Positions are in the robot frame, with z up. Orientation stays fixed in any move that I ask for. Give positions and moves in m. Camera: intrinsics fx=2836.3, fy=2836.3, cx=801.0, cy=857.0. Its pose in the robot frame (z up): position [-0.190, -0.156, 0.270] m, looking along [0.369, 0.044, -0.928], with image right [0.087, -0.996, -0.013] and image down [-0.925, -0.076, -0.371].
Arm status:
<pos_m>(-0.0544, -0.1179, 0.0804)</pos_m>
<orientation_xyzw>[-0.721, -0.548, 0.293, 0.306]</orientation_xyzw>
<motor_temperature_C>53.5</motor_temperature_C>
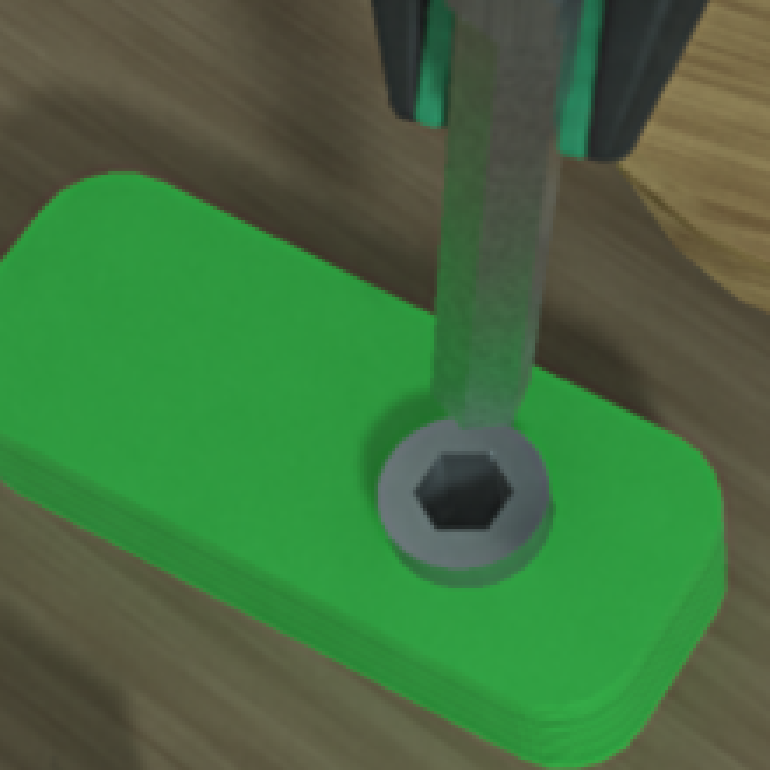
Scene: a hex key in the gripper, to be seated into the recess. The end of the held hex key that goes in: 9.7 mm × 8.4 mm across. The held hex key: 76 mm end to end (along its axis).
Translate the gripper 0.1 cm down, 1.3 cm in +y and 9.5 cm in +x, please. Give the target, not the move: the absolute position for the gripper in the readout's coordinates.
(0.0406, -0.1049, 0.0794)
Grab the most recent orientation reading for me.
[-0.721, -0.548, 0.293, 0.306]
